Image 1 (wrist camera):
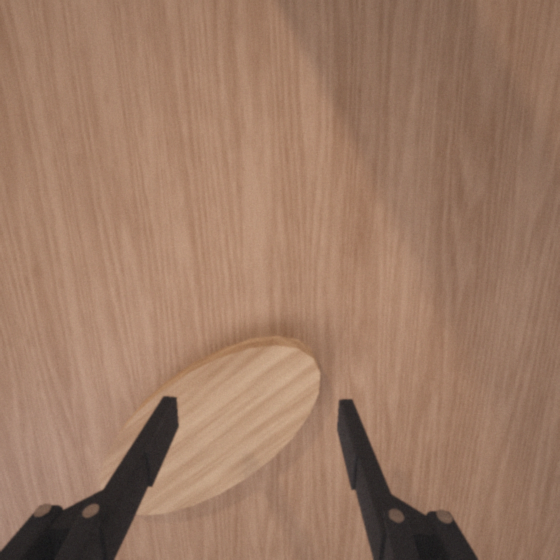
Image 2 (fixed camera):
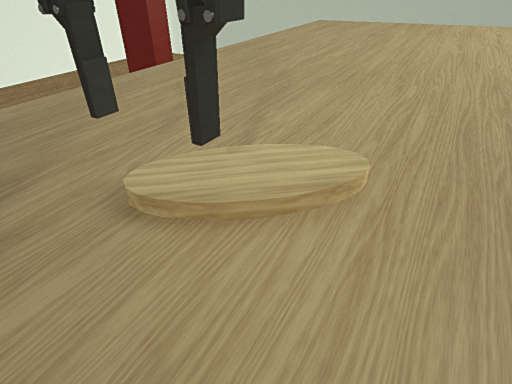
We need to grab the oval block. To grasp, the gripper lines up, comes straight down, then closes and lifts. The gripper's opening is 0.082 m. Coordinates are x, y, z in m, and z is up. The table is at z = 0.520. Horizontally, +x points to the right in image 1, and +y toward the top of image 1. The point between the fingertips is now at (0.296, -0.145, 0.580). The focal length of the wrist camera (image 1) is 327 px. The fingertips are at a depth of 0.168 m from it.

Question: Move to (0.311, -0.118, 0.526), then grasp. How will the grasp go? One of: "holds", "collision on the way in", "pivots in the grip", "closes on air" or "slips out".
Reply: closes on air

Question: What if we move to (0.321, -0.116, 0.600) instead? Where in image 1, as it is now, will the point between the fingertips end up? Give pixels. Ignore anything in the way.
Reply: (311, 385)

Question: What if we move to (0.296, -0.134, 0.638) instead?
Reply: (245, 495)
